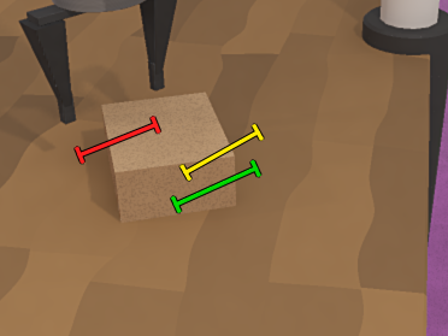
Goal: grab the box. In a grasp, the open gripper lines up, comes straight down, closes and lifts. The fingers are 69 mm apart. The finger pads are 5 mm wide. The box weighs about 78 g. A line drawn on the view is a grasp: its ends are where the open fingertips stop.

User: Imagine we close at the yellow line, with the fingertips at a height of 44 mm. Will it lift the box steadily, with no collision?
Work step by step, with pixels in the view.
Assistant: Open fingertips: (185, 172) and (257, 132)
Way in: clear.
Between the pads: nothing. They close 4 mm short of it.
Answer: No.
